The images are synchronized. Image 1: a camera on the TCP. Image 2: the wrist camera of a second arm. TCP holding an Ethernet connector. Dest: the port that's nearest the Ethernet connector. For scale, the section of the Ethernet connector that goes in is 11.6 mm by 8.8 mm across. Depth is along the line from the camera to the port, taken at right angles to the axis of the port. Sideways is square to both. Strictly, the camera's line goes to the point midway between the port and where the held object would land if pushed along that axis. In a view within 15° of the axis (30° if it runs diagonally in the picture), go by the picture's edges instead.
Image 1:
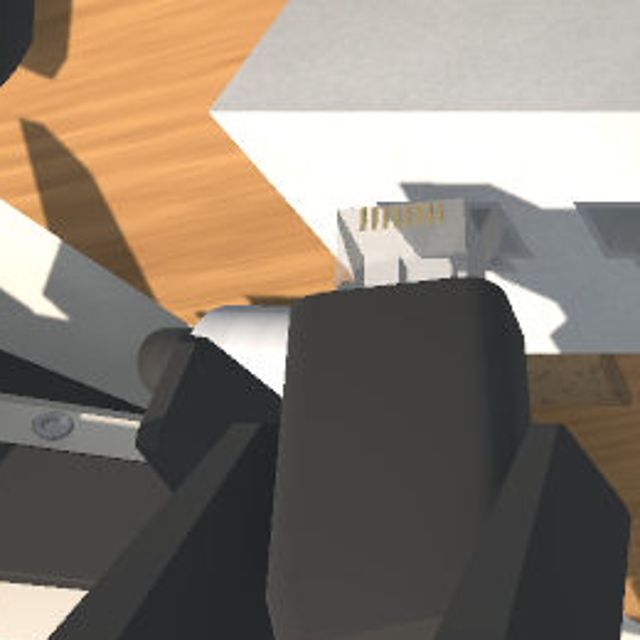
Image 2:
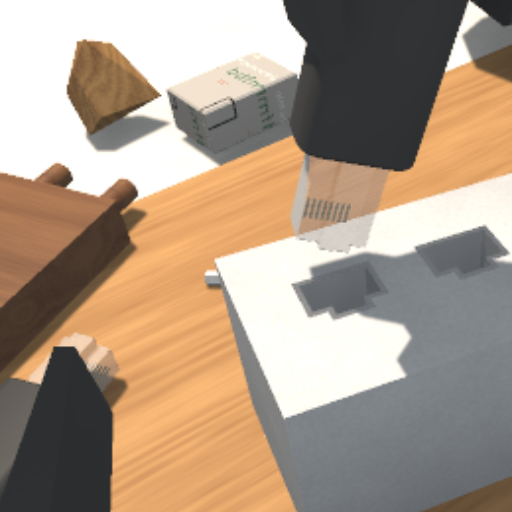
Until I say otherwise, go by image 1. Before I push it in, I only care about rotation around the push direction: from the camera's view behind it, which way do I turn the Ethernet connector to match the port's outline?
Counterclockwise
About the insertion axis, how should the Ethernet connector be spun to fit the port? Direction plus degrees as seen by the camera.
CCW 10°
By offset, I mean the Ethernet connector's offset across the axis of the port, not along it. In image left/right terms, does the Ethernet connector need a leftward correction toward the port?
No
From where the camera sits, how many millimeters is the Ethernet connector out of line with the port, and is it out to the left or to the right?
3.8 mm, to the left
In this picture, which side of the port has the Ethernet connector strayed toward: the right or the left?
It has strayed toward the left.
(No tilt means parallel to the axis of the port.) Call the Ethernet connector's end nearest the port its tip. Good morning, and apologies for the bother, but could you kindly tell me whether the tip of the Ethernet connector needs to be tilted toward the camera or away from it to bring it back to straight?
Toward
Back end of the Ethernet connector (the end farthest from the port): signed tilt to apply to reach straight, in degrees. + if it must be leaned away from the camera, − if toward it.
14°
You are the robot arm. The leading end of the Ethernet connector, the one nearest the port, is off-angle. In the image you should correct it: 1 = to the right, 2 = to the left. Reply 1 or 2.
1
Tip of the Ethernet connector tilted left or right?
Left
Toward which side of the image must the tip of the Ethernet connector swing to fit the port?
Right
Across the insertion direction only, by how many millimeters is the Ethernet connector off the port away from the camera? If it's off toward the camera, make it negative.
-5.4 mm
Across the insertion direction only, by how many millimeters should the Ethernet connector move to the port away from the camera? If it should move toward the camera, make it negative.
+5.4 mm
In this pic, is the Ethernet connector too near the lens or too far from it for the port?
Too near
